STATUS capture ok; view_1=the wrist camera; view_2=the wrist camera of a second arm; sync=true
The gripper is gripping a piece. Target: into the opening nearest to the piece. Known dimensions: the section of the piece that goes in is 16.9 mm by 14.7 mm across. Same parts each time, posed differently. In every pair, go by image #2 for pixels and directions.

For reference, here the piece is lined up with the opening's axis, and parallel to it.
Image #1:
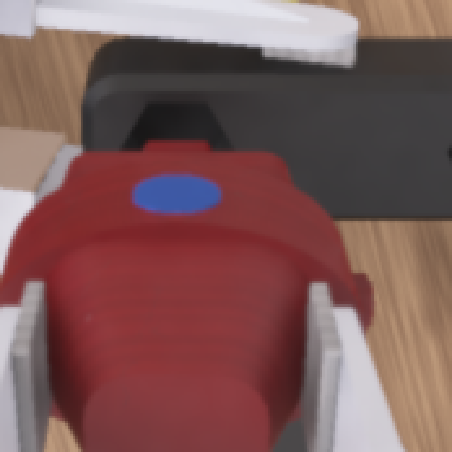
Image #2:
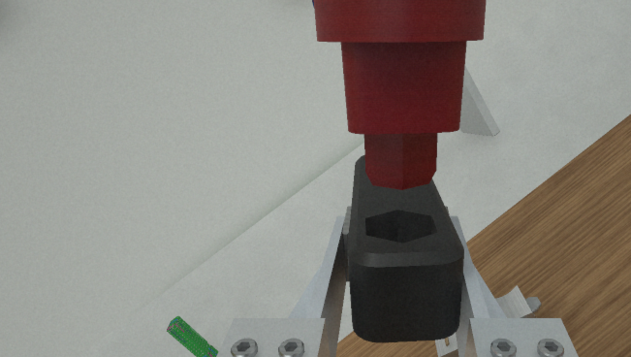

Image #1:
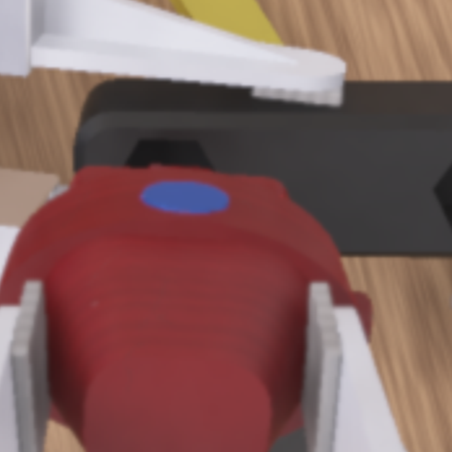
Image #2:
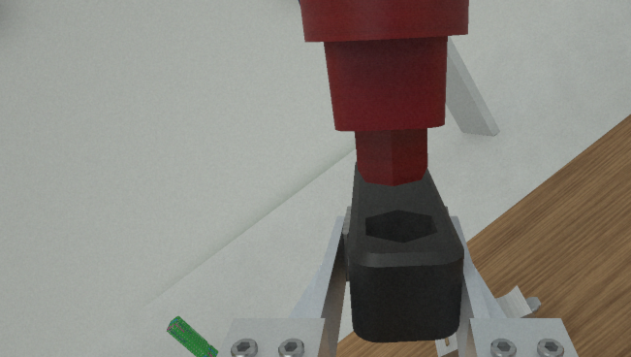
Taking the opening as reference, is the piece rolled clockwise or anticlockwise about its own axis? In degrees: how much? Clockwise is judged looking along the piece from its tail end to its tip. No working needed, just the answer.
4° clockwise
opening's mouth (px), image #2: [400, 225]
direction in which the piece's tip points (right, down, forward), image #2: [0.04, 0.90, 0.43]

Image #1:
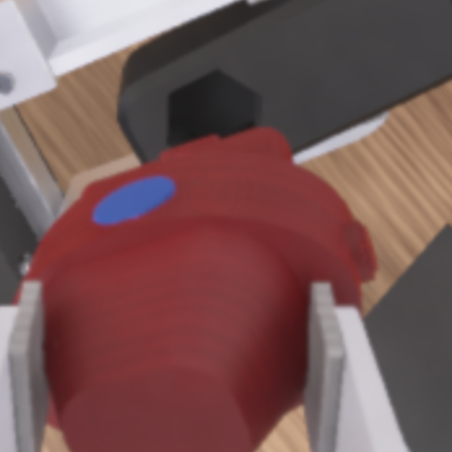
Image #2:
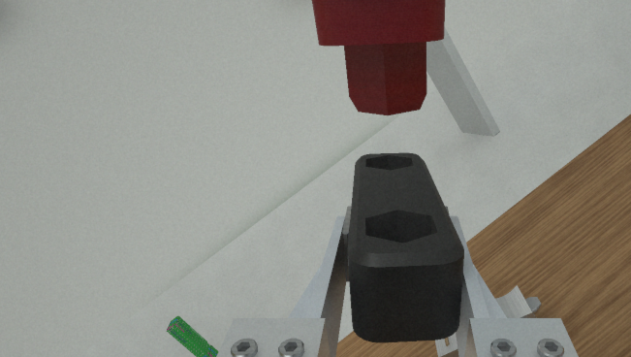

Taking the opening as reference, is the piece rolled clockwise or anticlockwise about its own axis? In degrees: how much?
6° clockwise
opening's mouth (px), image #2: [400, 225]
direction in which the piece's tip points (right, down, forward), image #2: [0.05, 0.86, 0.52]

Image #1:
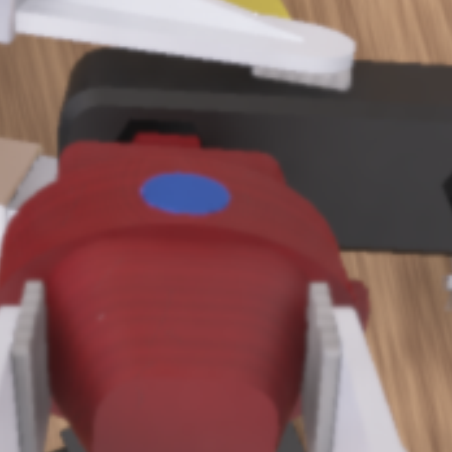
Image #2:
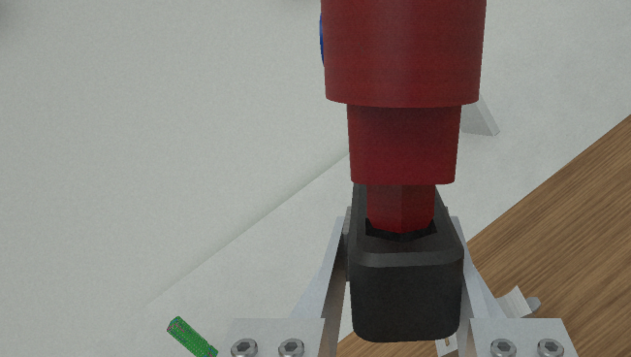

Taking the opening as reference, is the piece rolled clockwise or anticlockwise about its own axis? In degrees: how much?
2° clockwise
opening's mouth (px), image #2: [400, 225]
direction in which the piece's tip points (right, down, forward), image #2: [-0.01, 0.92, 0.38]
